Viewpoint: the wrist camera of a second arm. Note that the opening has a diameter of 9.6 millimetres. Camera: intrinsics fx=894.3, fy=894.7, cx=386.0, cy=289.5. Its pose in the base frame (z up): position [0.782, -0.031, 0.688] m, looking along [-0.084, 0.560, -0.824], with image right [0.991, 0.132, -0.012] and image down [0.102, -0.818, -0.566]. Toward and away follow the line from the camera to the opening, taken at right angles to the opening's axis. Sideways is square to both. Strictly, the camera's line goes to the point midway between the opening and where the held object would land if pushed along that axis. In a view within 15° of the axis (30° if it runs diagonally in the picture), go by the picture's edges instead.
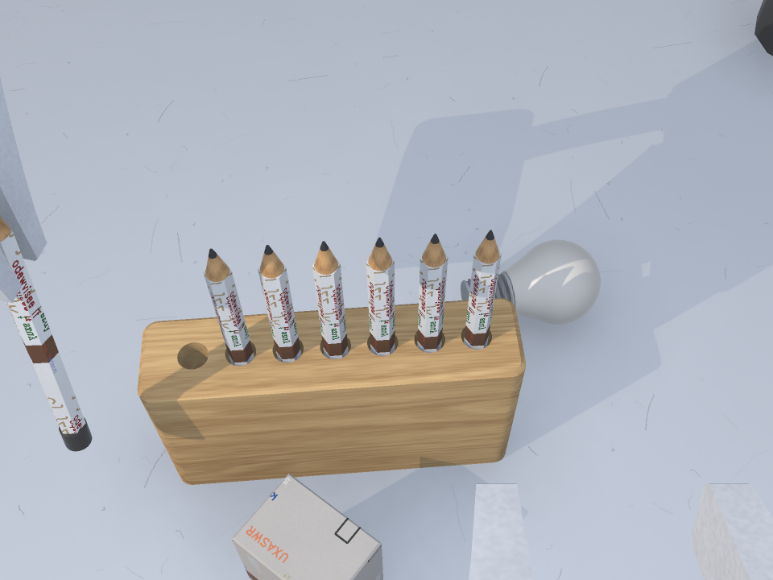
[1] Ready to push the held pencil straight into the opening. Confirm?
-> No. Swing the held pencil's tail end 6° to the left and 5° nearer to the camera, pivoting on its bottom. Shift the held pencil 40 mm to the right and 9 mm further from the camera. Then push it straight in.

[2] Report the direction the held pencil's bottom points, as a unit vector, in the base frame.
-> [-0.03, -0.13, -0.99]

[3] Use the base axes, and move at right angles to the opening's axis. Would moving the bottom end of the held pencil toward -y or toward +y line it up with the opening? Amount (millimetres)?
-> 32 mm +y

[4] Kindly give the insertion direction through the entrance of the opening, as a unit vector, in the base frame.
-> [0.00, 0.00, -1.00]

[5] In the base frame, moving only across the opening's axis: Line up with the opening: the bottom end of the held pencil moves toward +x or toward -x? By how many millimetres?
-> 25 mm +x
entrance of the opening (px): (193, 355)
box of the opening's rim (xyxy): [177, 342, 208, 369]
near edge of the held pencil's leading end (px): (82, 449)
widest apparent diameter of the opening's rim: 32 px
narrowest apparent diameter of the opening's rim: 26 px
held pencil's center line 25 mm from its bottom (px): (59, 391)
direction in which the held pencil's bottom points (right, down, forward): [-0.04, 0.66, 0.75]

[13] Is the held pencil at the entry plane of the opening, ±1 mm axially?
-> yes
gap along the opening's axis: 1 mm
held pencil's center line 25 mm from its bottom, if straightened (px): (51, 401)
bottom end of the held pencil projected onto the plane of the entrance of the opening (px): (79, 442)
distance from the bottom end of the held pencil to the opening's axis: 41 mm
